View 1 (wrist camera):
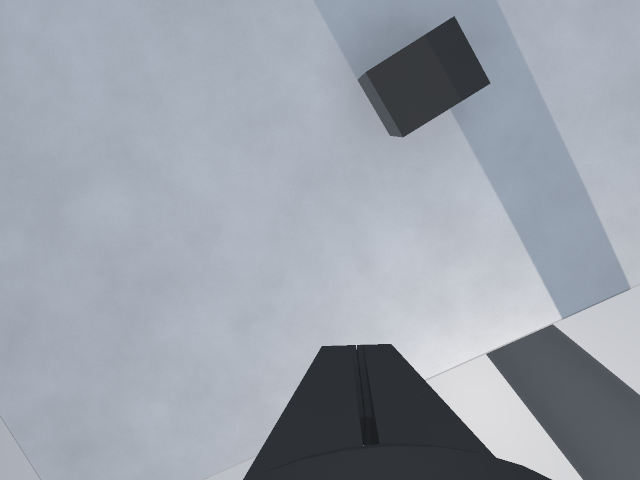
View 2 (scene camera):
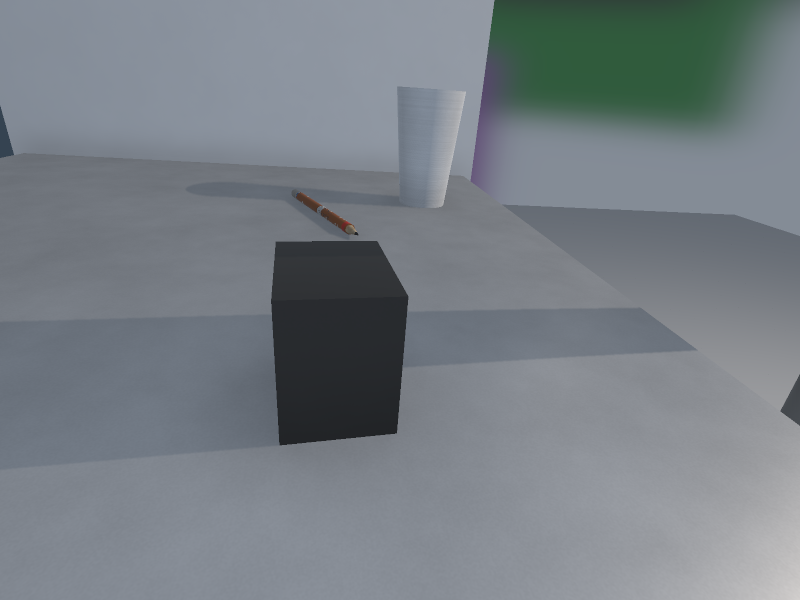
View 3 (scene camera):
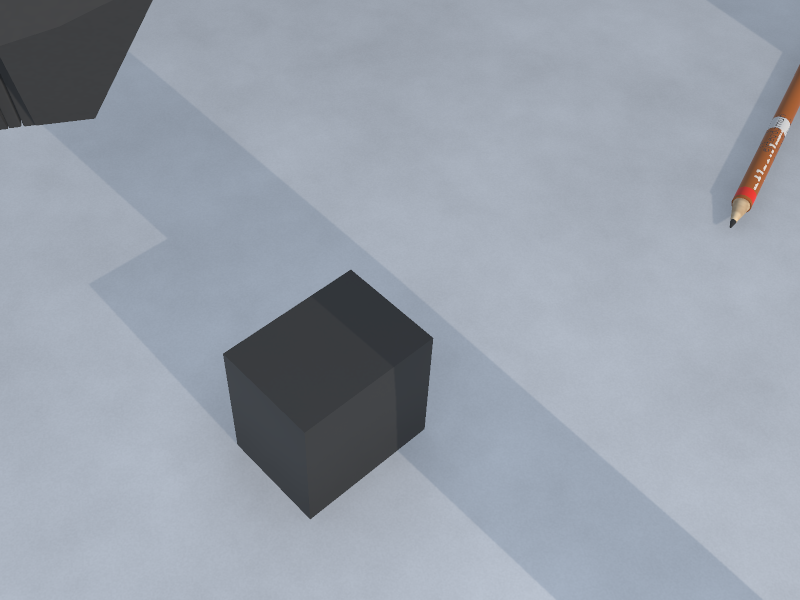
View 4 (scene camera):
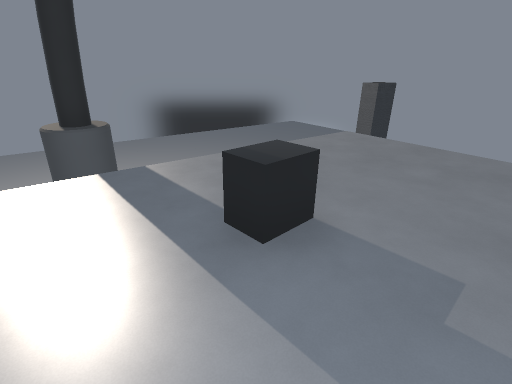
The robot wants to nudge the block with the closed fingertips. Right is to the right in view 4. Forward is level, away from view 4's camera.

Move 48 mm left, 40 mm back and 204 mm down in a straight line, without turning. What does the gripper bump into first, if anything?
Nothing
